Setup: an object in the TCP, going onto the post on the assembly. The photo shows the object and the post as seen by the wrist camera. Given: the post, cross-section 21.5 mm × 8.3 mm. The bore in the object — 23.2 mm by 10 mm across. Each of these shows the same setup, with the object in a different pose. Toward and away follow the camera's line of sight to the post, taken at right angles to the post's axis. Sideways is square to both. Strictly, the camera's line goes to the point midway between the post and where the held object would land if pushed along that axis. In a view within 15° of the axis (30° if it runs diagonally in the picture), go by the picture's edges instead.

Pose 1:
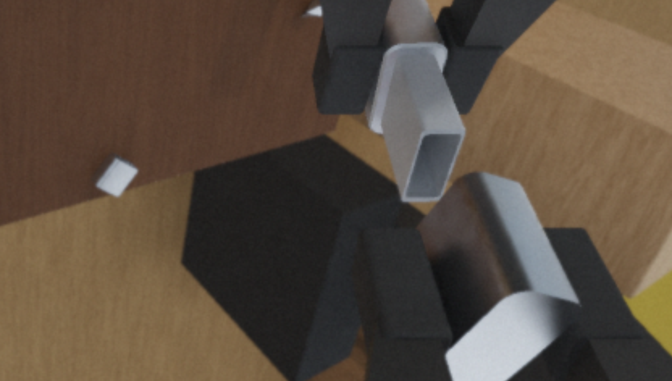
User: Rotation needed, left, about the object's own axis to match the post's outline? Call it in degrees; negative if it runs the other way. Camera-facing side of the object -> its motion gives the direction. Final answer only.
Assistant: 21

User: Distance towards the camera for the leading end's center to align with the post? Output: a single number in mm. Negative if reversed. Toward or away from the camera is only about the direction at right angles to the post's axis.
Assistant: 3.7

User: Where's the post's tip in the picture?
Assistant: (432, 167)

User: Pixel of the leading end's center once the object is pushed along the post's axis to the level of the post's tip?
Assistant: (440, 177)

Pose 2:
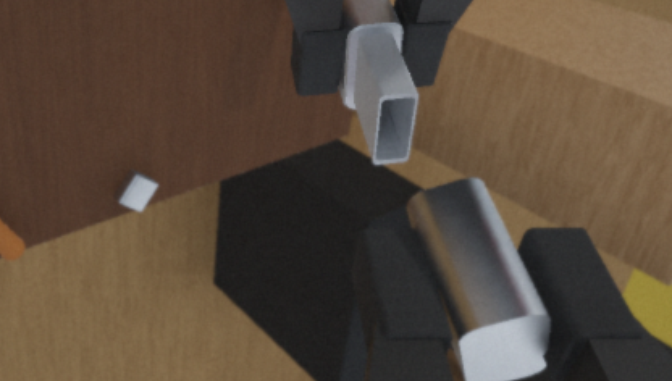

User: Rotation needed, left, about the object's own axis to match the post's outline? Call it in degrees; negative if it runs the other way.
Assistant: -15

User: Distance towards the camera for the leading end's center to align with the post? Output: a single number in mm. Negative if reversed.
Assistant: -3.7

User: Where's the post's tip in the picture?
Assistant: (394, 130)

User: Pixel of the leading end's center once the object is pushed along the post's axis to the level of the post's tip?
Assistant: (406, 113)

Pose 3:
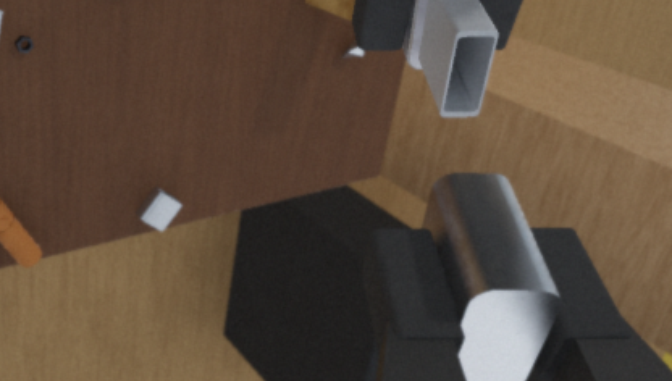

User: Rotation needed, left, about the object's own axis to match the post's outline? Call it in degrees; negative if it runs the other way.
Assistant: 2

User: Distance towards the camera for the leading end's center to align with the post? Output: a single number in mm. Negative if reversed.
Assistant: 9.9

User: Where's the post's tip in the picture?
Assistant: (468, 75)

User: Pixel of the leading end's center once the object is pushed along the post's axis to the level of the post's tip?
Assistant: (424, 130)

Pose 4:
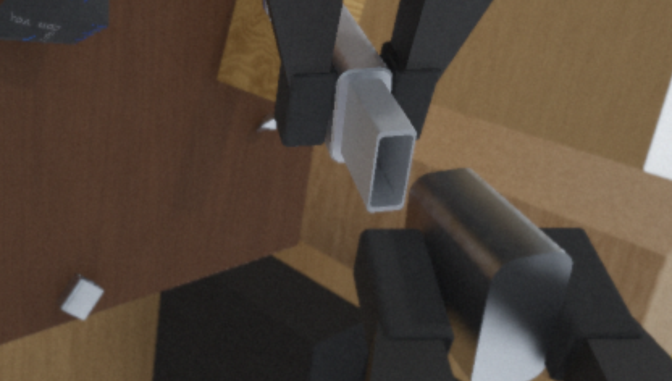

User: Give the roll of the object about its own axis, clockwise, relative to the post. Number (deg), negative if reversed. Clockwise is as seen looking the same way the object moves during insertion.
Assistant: 0

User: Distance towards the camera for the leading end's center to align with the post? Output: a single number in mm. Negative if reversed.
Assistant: -0.1

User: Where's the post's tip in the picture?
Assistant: (391, 172)

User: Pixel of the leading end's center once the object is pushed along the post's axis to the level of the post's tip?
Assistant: (399, 167)

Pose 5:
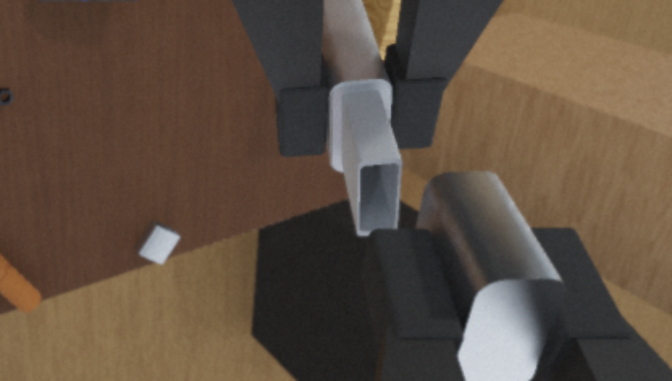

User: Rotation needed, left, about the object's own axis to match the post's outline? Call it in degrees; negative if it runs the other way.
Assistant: 6

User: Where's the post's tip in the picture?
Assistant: (378, 199)

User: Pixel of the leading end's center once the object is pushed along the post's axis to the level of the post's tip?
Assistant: (439, 193)

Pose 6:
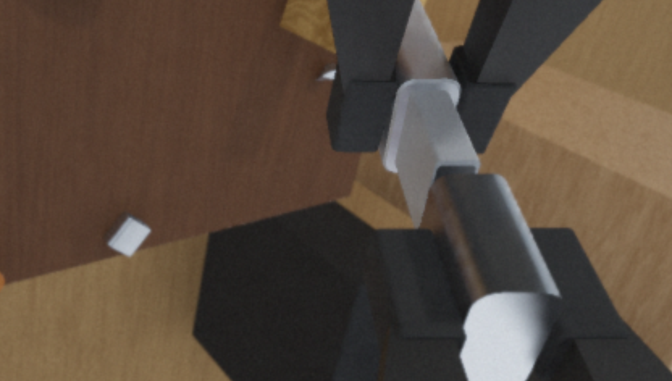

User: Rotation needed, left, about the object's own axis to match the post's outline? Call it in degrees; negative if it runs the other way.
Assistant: 0

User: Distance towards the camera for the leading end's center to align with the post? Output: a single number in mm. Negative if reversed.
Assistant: 0.0

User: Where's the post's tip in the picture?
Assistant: (447, 201)

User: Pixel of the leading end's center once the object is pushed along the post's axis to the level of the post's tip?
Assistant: (447, 201)

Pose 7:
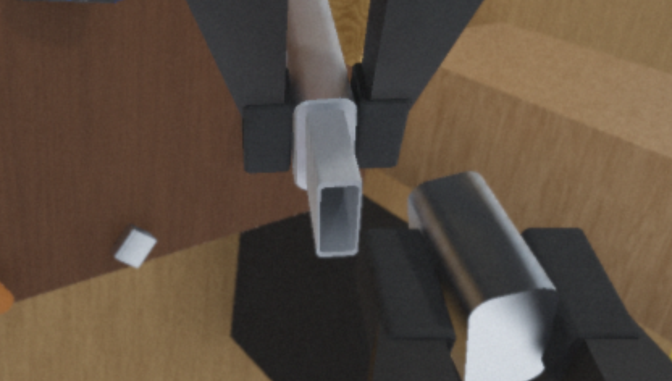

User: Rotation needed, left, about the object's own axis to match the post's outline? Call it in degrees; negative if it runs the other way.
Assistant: -6

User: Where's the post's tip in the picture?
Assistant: (338, 220)

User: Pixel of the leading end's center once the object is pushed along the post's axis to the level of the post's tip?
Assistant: (436, 205)

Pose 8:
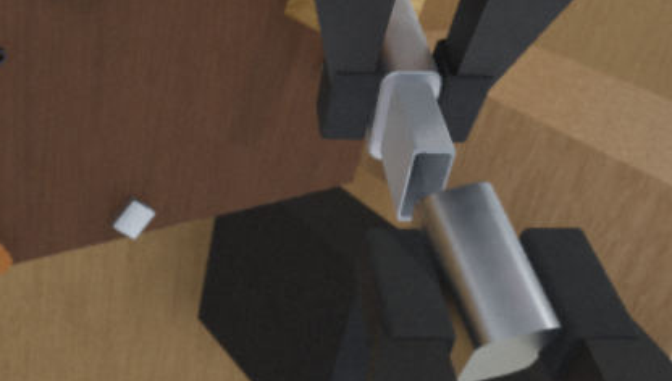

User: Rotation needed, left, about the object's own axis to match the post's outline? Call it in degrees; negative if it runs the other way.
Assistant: -9

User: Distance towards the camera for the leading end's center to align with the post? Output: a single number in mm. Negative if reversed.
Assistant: -5.5

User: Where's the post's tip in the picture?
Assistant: (424, 186)

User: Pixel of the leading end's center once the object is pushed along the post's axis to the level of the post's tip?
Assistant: (427, 166)
